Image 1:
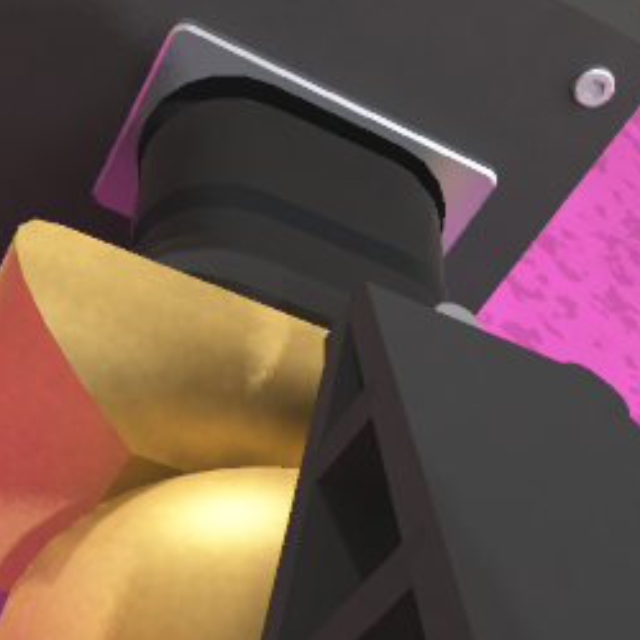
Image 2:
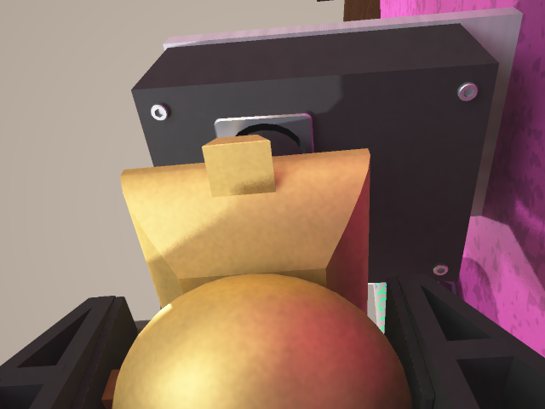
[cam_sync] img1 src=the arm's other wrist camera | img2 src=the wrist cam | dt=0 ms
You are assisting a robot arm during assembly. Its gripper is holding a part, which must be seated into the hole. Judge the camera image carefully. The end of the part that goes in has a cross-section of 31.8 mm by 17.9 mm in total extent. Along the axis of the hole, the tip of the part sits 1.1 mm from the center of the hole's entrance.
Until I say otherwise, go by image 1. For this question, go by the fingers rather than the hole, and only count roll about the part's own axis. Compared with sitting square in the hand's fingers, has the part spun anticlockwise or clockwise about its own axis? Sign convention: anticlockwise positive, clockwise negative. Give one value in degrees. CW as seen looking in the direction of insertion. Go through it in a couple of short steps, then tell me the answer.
Across its tip, its midline runs from (158, 138) to (417, 249)
Square in the fingers, that would run from (158, 138) to (417, 249)
So it's rolled about 0°
=> 0
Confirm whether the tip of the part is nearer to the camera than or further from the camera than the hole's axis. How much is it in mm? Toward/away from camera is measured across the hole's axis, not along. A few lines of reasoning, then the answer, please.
Image 1: tip at (292, 196), hole at (293, 190)
Image 2: tip at (269, 187), hole at (270, 184)
Let g be the gap along the axis, d the offset away from image 1's camera, and s the offset to the right in image 1
s ≈ -0.1 mm
In image 1 it looks 0.5 mm out along the axis: 0.54 g + 0.84 d = 0.5
In image 2 it looks 0.6 mm out along the axis: 0.56 g - 0.53 d - 0.64 s = 0.6
Solving: g = 0.9 mm, d = 0.0 mm
=> 0.0 mm
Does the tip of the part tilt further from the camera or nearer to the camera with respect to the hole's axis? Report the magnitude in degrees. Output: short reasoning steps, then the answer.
If it were straight, the part would be seen about 33° from end-on
It's seen about 38° from end-on
Its back end leans 38 - 33 = 5° further from the camera, so its tip points nearer to the camera
=> Nearer, 5°
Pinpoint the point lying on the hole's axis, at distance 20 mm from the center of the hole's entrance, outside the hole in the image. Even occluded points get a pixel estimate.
(290, 310)
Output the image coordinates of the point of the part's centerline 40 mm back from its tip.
(285, 497)
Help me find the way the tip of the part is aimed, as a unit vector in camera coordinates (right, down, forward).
[0.02, -0.76, 0.65]
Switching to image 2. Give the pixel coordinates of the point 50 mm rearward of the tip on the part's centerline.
(265, 355)
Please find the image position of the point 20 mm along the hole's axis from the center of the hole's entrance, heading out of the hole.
(262, 236)
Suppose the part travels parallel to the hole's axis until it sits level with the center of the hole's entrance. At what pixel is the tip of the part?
(270, 184)
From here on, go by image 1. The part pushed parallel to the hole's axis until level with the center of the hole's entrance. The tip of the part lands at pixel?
(292, 190)
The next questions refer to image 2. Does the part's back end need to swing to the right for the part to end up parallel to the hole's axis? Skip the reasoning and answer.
No
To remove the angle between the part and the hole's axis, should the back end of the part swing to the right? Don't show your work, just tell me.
No
